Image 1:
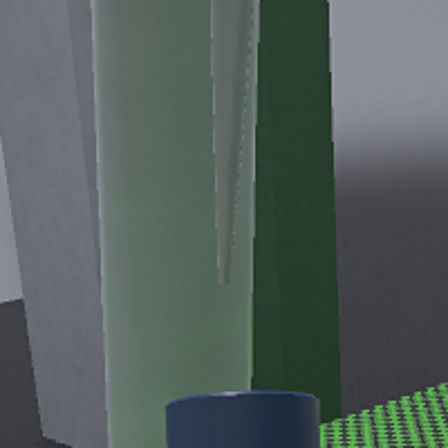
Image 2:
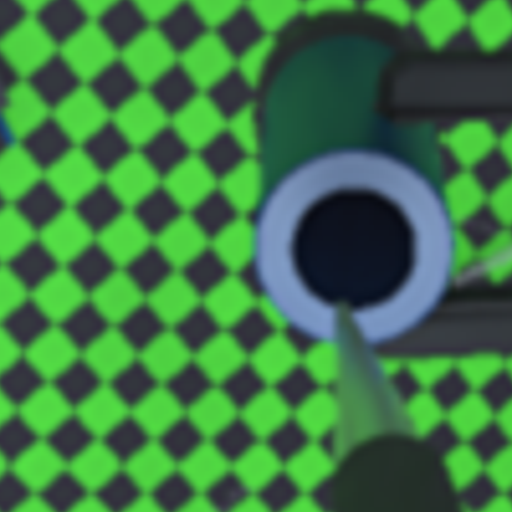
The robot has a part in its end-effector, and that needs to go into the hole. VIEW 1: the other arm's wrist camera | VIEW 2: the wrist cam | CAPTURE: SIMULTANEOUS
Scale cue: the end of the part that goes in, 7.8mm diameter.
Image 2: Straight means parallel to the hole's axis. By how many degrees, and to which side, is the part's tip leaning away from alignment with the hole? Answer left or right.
3.3 degrees, left
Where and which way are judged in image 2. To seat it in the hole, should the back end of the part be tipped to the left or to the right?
left
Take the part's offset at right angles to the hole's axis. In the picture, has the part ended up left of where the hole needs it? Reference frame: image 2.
Yes
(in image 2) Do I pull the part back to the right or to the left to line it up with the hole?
right
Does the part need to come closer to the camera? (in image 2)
Yes.
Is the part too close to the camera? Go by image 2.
No.
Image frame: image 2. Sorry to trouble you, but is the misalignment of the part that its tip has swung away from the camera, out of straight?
Yes
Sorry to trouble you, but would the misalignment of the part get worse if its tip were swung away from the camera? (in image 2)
Yes
